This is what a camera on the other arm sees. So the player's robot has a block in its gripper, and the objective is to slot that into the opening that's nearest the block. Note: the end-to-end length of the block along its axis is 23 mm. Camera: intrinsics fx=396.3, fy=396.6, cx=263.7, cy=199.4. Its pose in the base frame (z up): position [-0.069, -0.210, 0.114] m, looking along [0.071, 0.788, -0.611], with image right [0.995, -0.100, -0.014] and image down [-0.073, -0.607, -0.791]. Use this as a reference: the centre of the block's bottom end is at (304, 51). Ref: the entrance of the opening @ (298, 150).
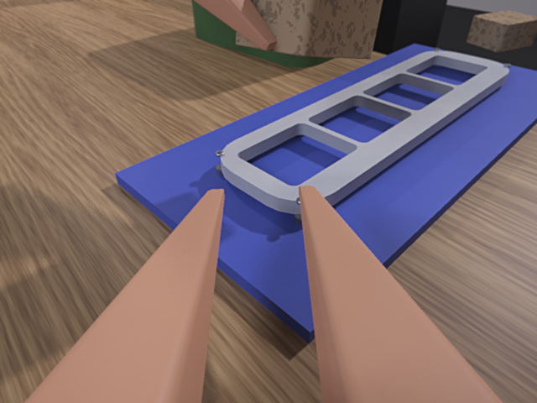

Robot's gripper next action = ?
Tilt the block's top 5.6° to the left and 14.2° toward the viewer, pivoting on its leading end. Move the block 1 mm to the left and 1 mm away from the viewer. Then guide it straight in.

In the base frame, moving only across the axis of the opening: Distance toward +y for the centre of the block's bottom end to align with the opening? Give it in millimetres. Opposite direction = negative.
1

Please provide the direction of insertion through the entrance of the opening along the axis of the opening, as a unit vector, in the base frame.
[0.00, 0.00, -1.00]

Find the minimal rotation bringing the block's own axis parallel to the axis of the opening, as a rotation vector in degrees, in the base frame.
[13, -8, 0]

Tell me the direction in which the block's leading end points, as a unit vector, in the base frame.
[-0.14, -0.22, -0.96]

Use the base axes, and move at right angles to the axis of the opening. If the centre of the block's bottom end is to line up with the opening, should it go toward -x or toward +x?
-x

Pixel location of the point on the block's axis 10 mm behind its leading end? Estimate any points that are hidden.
(308, 25)

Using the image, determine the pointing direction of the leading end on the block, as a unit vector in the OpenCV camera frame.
[-0.11, 0.91, 0.41]

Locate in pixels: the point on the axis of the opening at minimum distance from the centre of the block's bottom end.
(302, 51)

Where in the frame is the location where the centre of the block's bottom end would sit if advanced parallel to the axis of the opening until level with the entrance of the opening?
(299, 151)

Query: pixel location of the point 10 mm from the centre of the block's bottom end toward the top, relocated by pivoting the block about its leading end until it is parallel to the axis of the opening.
(305, 25)
